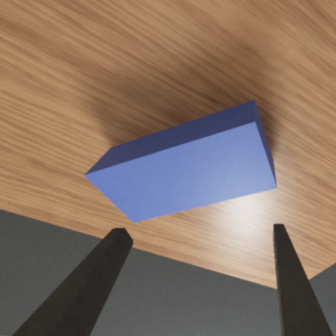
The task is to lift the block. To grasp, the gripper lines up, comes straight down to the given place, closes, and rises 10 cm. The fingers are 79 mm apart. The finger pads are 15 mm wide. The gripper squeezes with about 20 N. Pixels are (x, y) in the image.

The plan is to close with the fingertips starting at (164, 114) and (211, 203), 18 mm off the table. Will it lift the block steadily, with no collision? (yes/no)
yes
